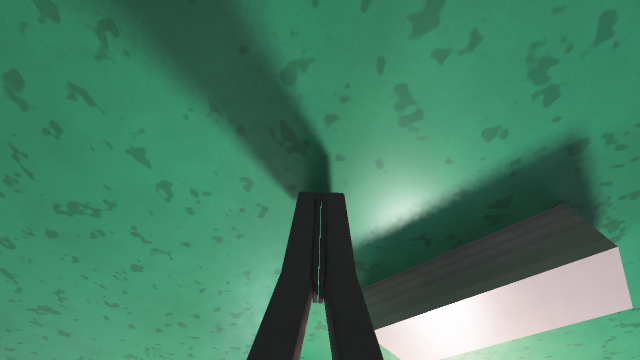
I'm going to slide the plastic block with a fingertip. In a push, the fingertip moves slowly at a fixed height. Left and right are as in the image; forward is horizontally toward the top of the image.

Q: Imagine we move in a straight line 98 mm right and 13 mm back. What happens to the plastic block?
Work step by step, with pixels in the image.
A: The push goes from [320, 208] to [579, 239].
In the image, it goes mostly right.
The center of mass is at [476, 297]. Projected to the push's height, it's at [471, 288].
The push's line passes above the center of mass.
Pushing right, above the center of mass, turns it clockwise.
Answer: It slides, and turns clockwise by about 25° (seen from above).
